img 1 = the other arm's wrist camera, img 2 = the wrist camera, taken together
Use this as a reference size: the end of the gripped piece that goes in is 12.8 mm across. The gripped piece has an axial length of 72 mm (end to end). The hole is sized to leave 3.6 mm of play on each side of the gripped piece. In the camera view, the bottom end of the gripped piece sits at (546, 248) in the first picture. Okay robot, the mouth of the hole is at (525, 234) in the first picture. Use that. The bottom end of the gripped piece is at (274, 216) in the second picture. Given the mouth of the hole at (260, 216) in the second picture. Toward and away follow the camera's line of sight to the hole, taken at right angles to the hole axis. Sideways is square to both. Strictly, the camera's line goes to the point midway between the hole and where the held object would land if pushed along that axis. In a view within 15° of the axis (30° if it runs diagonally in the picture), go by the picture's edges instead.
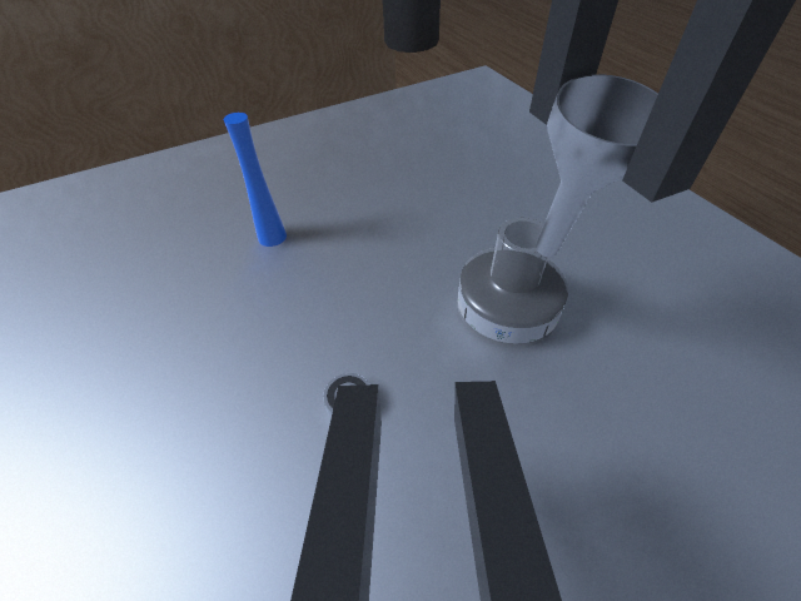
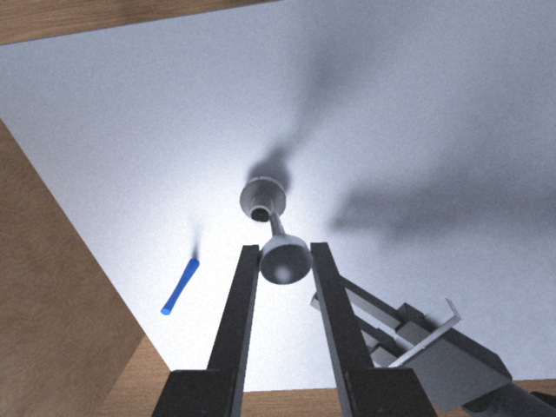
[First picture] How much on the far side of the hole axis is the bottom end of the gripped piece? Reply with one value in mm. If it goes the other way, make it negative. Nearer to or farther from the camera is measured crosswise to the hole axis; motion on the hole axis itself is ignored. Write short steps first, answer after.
The first picture: leading end at (546, 248), hole at (525, 234)
The second picture: leading end at (274, 216), hole at (260, 216)
Let g be the gap along the axis, d the offset away from the first picture's camera, and s the offset to the right in the first picture
s ≈ 11.1 mm
In the first picture it looks -4.2 mm out along the axis: 0.77 g + 0.64 d - 0.02 s = -4.2
In the second picture it looks 14.4 mm across the axis (right is positive): -0.86 d + 0.51 s = 14.4
Solving: g = 3.3 mm, d = -10.2 mm
So: -10.2
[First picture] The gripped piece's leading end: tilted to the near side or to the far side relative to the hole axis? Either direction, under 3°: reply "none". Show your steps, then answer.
Leading end at (546, 248)
50 mm back along its center line: (589, 161)
If it were straight, that would be at (577, 149)
The difference has a component of 8.0 px to the near side
At about 1.43 px/mm, that's 8.0 / 1.43 = 5.6 mm
Its rear end leans asin(5.6 / 50) = 6° that way, so its leading end points to the far side
So: Far side
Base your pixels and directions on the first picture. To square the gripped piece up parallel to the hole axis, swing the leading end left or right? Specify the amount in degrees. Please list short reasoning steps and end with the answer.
Leading end at (546, 248)
50 mm back along its center line: (589, 161)
If it were straight, that would be at (577, 149)
The difference has a component of 13.9 px right
At about 2.83 px/mm, that's 13.9 / 2.83 = 4.9 mm
Its rear end leans asin(4.9 / 50) = 6° that way, so its leading end points left
So: Right, 6°
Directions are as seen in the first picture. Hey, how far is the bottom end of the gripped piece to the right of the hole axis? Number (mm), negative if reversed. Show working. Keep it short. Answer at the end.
Leading end at (546, 248), hole at (525, 234)
Gap along the axis ≈ 3.2 mm
Pushed straight in, it lands at (545, 253)
Its miss has a component of 24.0 px right
Scale that way ≈ 2.17 px/mm
Offset = 24.0 / 2.17 = 11.1 mm
So: +11.1
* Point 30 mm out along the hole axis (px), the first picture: (539, 181)
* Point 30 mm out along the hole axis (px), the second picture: (256, 231)
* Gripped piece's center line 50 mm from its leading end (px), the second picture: (281, 246)
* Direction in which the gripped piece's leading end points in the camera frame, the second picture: [-0.14, -0.43, 0.89]
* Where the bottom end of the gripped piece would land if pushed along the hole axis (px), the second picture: (274, 215)
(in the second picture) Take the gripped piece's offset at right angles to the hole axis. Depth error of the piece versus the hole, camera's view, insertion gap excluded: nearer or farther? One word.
nearer
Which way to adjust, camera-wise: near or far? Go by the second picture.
Far.
